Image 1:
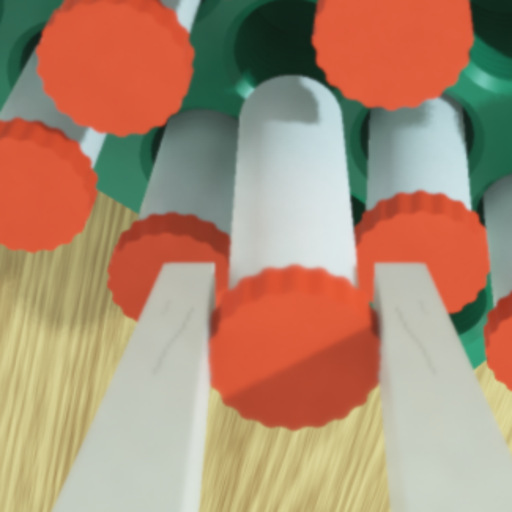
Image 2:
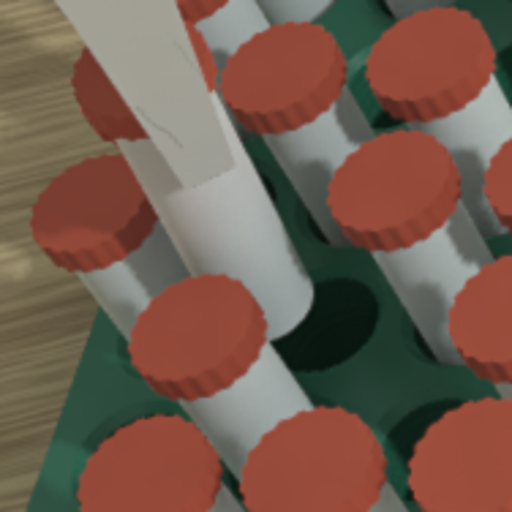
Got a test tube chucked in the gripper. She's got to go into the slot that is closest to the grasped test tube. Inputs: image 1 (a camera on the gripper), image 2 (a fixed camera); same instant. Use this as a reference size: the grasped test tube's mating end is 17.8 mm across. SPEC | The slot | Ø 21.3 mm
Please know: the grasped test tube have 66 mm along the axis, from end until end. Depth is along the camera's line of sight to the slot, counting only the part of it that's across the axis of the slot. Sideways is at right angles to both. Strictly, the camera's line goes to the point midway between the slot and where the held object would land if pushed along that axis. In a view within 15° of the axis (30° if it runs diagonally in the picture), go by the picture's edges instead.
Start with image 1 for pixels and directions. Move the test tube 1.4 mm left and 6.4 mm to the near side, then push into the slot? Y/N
No. Swing the test tube's back end 4° left and 5° to the far side, pivoting on its tip. Then make that move, and push it straight in.
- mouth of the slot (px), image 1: [292, 57]
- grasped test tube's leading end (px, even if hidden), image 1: [290, 119]
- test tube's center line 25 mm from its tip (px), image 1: [291, 193]
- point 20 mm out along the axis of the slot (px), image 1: [282, 115]
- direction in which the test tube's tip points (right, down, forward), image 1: [-0.01, -0.53, 0.85]
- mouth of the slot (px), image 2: [320, 318]
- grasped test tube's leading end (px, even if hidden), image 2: [266, 305]
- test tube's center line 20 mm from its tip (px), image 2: [230, 238]
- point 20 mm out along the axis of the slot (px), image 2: [275, 251]
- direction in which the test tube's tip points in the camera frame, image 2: [0.15, 0.62, 0.77]
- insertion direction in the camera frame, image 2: [0.25, 0.64, 0.73]
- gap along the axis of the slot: 10.5 mm
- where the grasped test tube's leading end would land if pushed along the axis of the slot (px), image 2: [289, 339]
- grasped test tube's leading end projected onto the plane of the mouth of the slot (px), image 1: [295, 89]
